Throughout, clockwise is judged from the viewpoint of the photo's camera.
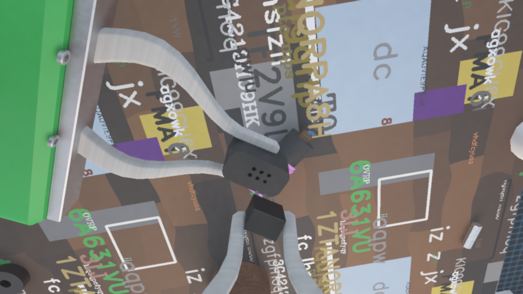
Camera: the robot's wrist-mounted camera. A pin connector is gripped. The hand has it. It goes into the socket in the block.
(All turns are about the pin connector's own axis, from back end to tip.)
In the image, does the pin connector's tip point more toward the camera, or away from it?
Away
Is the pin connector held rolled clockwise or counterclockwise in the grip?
Clockwise
